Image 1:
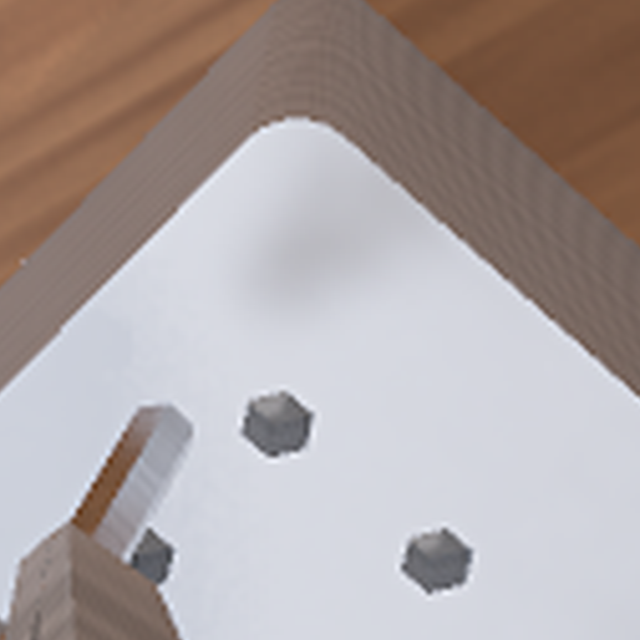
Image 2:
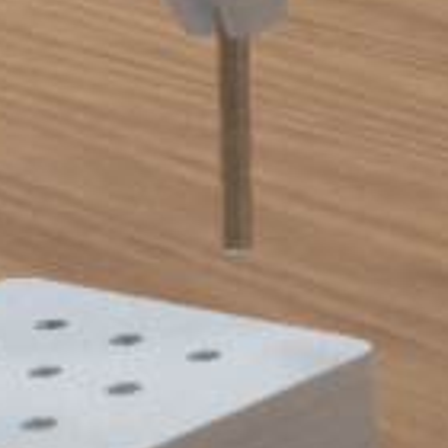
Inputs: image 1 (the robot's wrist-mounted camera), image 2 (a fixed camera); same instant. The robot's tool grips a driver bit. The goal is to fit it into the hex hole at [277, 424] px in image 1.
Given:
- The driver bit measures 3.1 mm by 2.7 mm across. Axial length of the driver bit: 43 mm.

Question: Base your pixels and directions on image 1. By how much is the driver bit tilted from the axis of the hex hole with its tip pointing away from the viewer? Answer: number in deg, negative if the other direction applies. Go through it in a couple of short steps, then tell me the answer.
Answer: Tip at [163, 431]
10 mm back along its center line: [112, 519]
If it were straight, that would be at [141, 532]
The difference has a component of 6.6 px toward the viewer
At about 20.72 px/mm, that's 6.6 / 20.72 = 0.3 mm
Its back end leans asin(0.3 / 10) = 2° that way, so its tip points away from the viewer
Final answer: 2
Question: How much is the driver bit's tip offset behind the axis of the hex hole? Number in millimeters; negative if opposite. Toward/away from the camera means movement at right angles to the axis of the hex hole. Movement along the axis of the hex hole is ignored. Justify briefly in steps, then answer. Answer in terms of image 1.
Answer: Image 1: tip at [163, 431], hex hole at [277, 424]
Image 2: tip at [236, 248], hex hole at [204, 355]
Let g be the gap along the axis, d the offset away from image 1's camera, and s the offset to the right in image 1
s ≈ -5.1 mm
In image 1 it looks 1.0 mm out along the axis: 0.43 g + 0.9 d + 0.03 s = 1.0
In image 2 it looks 9.6 mm out along the axis: 0.95 g + 0.06 d - 0.3 s = 9.6
Solving: g = 8.7 mm, d = -2.9 mm
Final answer: -2.9
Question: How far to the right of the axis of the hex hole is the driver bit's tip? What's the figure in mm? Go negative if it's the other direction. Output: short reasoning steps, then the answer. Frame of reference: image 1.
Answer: Tip at [163, 431], hex hole at [277, 424]
Gap along the axis ≈ 8.6 mm
Pushed straight in, it lands at [180, 351]
Its miss has a component of 108.7 px to the left
Scale that way ≈ 21.18 px/mm
Offset = 108.7 / 21.18 = 5.1 mm
Final answer: -5.1
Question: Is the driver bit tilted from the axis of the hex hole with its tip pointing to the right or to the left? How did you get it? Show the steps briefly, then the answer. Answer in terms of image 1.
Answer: Tip at [163, 431]
10 mm back along its center line: [112, 519]
If it were straight, that would be at [141, 532]
The difference has a component of 31.4 px to the left
At about 23.35 px/mm, that's 31.4 / 23.35 = 1.3 mm
Its back end leans asin(1.3 / 10) = 7° that way, so its tip points to the right
Final answer: Right
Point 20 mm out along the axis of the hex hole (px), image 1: [246, 625]
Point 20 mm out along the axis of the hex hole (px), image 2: [186, 143]
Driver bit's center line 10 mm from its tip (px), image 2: [234, 141]
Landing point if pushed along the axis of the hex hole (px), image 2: [243, 337]
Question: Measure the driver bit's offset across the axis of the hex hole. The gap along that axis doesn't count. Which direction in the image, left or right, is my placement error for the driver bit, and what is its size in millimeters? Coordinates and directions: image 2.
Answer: Right, 3.8 mm
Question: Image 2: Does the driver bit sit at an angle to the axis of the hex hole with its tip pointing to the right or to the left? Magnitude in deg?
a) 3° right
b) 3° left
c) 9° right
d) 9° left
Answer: b
